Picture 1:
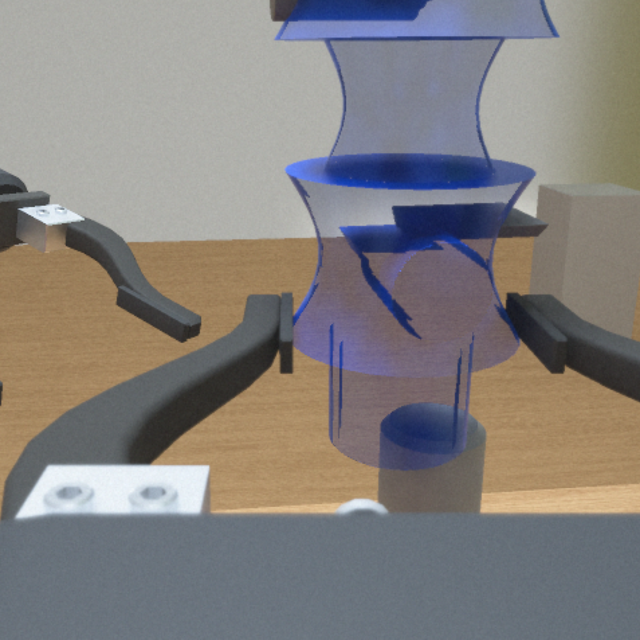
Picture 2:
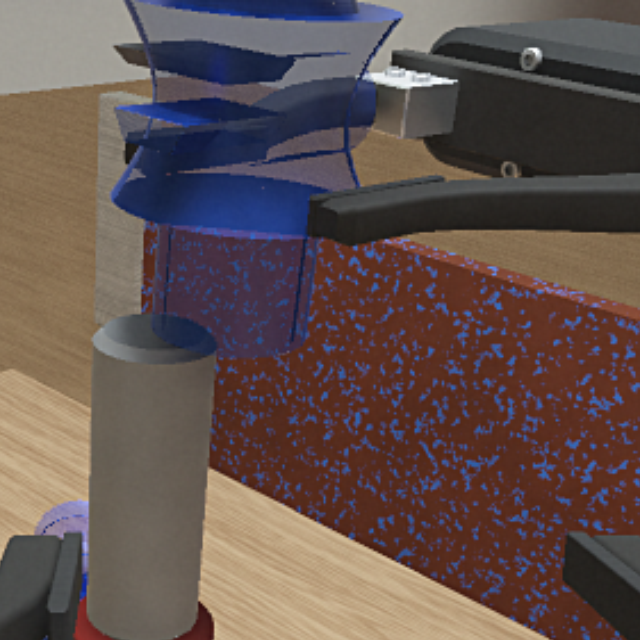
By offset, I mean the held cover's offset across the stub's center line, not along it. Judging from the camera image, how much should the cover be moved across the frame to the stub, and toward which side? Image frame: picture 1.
7.7 mm toward the right
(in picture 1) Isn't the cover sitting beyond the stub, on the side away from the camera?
No
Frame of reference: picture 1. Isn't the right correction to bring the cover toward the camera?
No
